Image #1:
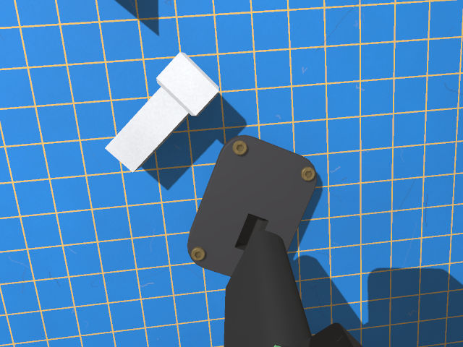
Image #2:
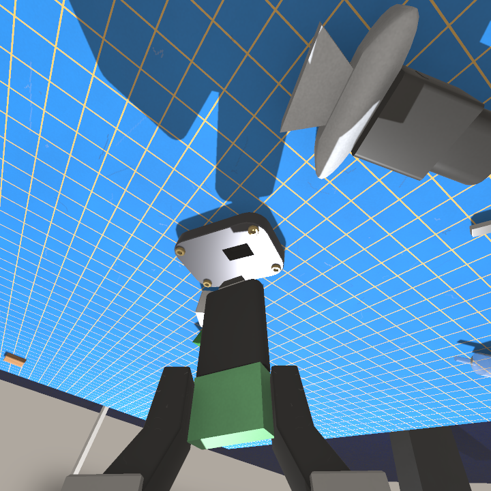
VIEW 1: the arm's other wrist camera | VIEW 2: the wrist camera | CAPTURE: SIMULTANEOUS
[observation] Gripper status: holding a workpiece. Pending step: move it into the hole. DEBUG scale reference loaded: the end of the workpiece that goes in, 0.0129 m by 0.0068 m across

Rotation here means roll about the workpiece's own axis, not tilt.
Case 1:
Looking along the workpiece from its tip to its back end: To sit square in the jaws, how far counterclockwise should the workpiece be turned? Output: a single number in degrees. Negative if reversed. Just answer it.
+25
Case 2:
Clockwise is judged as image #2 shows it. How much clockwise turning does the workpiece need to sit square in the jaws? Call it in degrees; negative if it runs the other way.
+25
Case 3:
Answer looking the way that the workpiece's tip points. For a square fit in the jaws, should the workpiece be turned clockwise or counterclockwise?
clockwise
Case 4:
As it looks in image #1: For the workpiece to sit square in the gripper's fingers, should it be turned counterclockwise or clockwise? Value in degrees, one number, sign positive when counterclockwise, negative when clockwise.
-25
